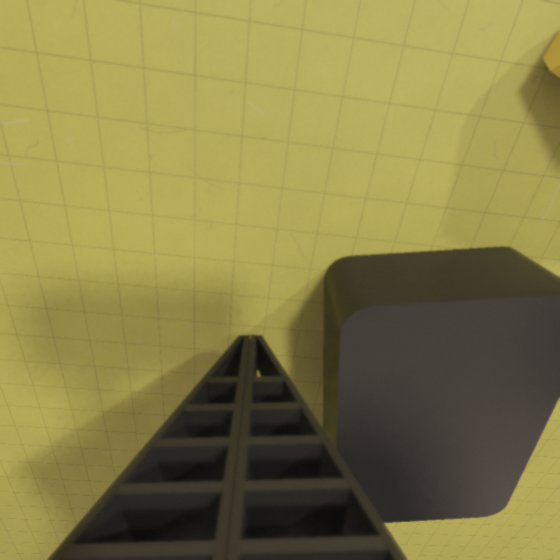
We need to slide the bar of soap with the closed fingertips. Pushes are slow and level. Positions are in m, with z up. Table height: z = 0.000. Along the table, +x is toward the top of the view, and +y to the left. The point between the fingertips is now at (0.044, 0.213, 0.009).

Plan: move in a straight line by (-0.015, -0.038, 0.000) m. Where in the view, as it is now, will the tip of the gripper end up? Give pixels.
(373, 387)

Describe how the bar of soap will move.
It slides along with almost no turn.
